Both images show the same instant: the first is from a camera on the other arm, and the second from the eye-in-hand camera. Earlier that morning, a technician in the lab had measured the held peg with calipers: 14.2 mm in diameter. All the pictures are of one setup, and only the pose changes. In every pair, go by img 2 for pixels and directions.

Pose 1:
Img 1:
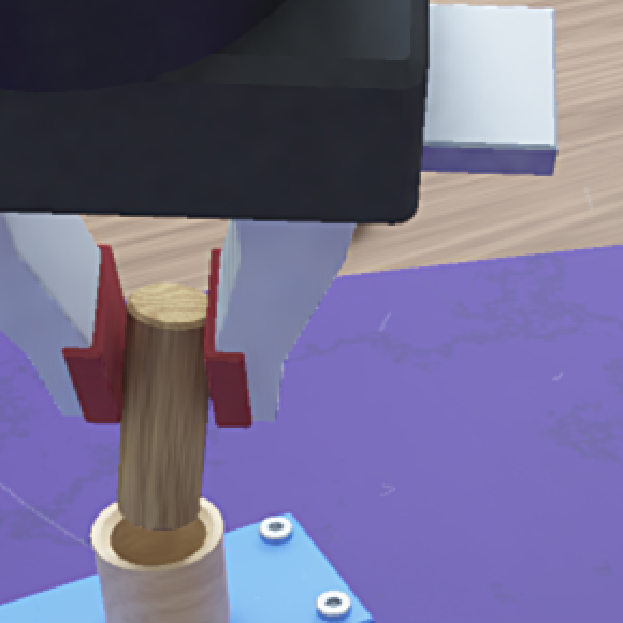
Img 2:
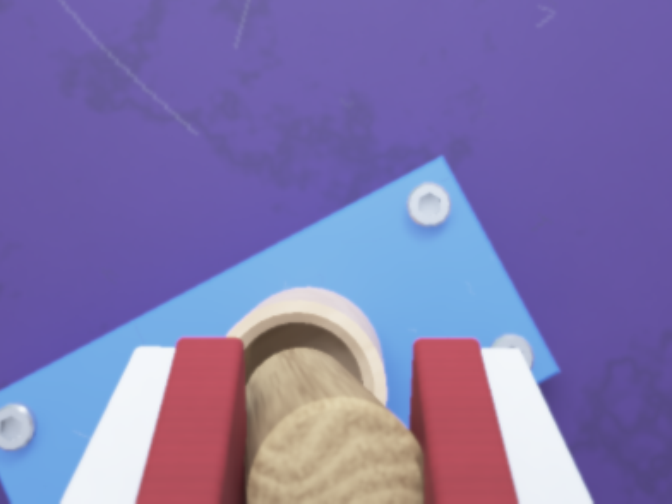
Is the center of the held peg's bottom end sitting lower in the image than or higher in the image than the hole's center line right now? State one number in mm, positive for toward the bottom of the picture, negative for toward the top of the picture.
0.9

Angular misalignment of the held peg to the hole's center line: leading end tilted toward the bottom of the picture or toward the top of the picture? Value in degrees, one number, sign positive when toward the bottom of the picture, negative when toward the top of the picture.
2.6

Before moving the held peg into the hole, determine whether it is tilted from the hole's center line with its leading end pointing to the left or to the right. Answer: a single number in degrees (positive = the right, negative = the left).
-8.5

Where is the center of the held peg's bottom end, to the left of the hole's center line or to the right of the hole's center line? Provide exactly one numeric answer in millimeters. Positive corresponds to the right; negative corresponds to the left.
0.8
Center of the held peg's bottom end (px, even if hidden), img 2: x=300, y=408
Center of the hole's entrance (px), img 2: x=296, y=392
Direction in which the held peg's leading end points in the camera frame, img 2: [-0.12, 0.18, 0.98]

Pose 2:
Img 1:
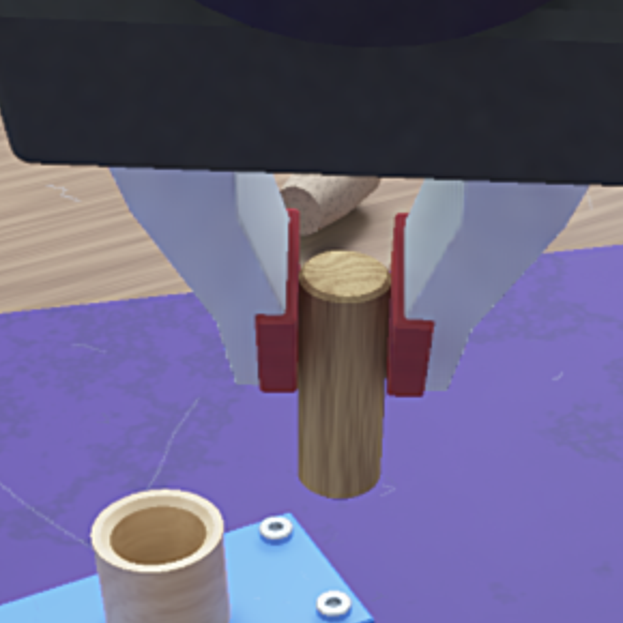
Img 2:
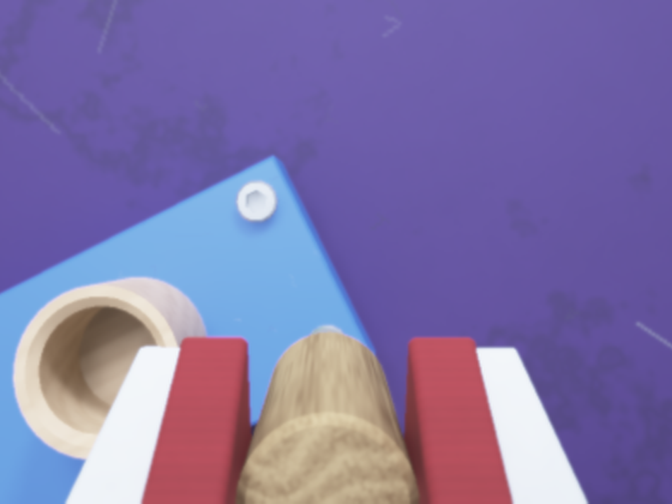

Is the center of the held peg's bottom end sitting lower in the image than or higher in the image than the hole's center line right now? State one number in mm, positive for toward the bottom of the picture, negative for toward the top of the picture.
0.4

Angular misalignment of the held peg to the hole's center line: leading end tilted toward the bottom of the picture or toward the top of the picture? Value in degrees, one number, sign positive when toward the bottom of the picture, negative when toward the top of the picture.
-2.8

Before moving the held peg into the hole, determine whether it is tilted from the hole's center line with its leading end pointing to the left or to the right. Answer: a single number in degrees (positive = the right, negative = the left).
-3.0

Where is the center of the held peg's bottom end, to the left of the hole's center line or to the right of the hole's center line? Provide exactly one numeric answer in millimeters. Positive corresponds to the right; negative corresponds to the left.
31.9
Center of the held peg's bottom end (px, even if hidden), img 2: x=328, y=391
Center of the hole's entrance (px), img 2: x=96, y=371
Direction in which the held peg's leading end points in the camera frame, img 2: [-0.01, 0.11, 0.99]

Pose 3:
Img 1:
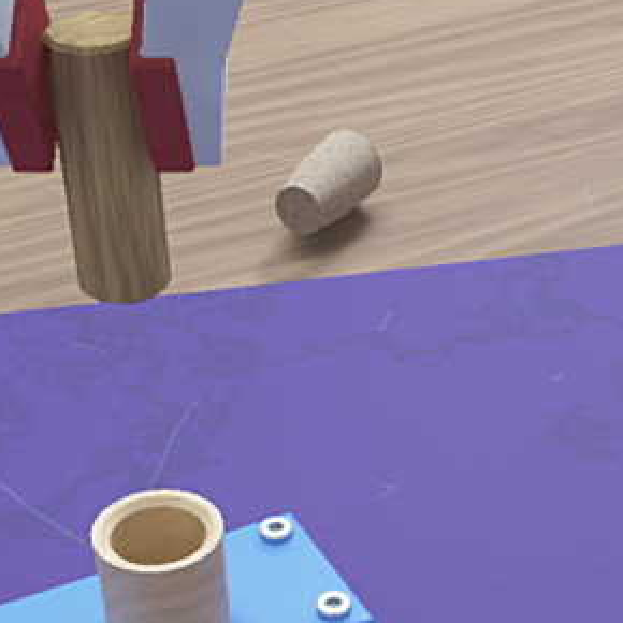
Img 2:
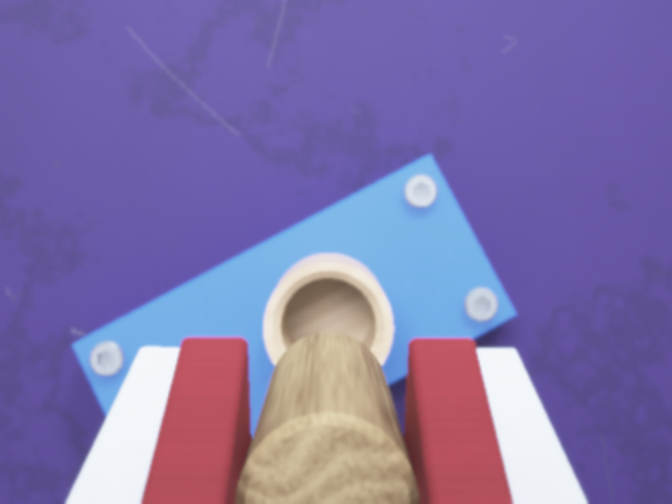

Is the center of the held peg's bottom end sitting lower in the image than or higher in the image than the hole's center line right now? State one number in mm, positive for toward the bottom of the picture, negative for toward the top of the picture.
0.0

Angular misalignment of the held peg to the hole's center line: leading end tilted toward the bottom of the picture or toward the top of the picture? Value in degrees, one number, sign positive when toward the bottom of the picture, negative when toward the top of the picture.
0.0

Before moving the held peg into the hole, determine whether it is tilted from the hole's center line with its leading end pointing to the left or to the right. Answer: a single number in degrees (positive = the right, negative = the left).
0.0

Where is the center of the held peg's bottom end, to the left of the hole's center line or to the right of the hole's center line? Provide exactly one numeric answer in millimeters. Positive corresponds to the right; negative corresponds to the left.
0.0
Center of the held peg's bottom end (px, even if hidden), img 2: x=328, y=391
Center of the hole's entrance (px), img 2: x=328, y=327
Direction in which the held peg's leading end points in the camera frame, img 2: [-0.01, 0.11, 0.99]

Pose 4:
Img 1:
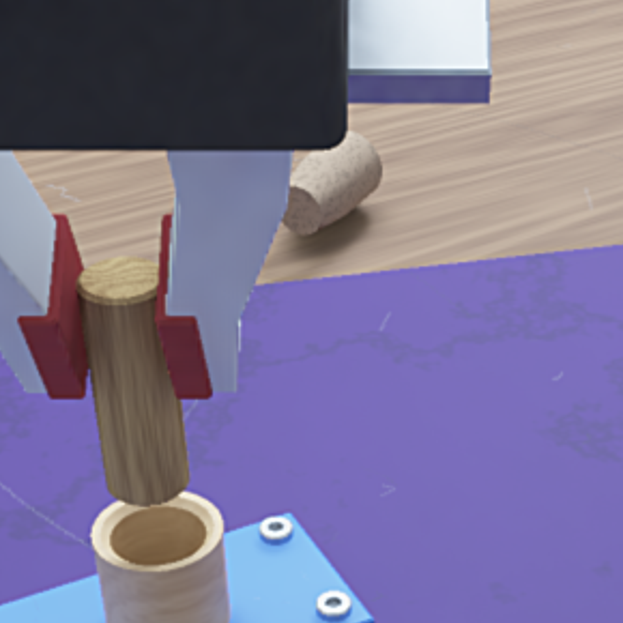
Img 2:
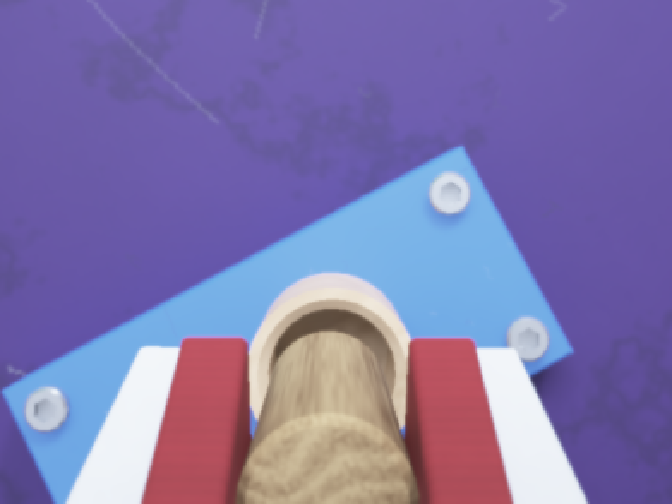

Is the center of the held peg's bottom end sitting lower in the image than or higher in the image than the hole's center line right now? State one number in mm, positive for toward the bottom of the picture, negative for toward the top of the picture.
-0.3

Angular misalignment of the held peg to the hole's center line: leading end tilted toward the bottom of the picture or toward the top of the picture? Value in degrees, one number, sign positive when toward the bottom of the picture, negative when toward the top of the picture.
-0.2

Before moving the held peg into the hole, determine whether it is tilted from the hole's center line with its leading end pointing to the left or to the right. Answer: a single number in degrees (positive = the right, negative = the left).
0.0

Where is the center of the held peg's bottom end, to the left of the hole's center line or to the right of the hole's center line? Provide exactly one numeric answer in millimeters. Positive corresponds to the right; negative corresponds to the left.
-0.5
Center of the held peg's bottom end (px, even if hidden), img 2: x=328, y=390
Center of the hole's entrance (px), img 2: x=332, y=375
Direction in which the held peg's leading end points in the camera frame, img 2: [-0.01, 0.10, 0.99]
